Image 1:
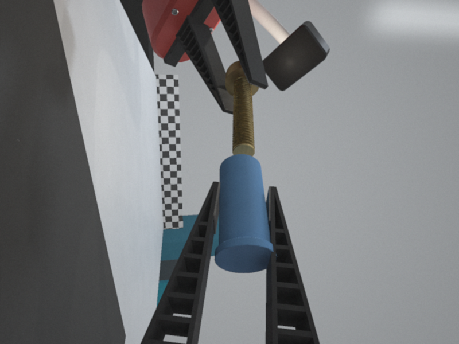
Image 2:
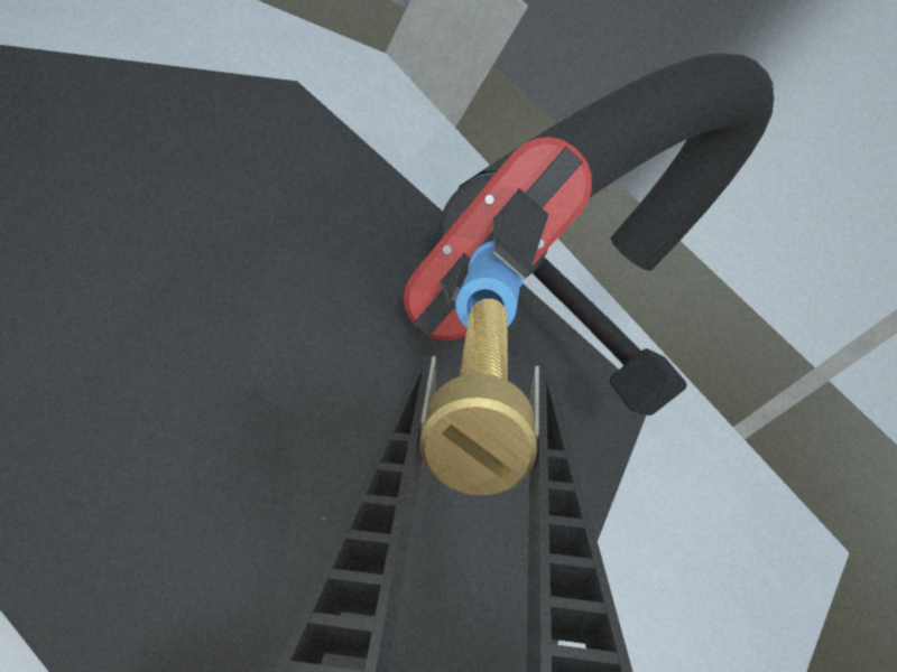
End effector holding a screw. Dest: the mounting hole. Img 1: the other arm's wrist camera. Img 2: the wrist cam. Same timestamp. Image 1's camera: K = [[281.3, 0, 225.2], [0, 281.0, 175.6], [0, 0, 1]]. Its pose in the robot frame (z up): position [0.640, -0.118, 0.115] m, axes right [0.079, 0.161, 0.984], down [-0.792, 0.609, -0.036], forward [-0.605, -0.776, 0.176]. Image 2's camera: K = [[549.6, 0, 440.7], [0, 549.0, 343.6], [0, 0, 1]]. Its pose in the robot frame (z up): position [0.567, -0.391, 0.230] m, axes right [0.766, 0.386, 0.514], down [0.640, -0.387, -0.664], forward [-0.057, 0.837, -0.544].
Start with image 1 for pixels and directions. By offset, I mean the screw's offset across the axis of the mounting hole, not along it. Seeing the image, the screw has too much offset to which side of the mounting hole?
The right
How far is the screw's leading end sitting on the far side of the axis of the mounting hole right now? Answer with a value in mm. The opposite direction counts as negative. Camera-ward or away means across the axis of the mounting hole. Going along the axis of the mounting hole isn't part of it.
-1
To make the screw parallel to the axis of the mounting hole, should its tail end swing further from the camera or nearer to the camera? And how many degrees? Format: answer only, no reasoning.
further, 3.1°
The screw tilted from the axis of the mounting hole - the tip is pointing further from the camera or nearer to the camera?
further
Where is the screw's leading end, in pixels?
(243, 152)
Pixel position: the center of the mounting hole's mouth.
(240, 168)
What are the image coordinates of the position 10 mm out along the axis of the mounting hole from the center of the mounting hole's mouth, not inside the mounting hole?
(239, 154)
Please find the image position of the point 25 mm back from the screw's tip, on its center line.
(243, 121)
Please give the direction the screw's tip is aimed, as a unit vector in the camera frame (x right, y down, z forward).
[-0.03, 0.77, -0.63]
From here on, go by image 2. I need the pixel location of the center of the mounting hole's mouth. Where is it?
(485, 307)
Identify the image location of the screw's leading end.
(488, 315)
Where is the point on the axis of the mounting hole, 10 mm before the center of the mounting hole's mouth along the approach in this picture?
(482, 317)
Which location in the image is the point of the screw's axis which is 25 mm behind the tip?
(485, 348)
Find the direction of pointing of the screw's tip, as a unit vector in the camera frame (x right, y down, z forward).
[0.11, -0.41, 0.91]
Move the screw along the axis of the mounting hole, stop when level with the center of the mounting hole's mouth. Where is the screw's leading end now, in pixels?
(491, 304)
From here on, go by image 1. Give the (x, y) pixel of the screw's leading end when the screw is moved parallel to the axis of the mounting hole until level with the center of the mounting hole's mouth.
(244, 167)
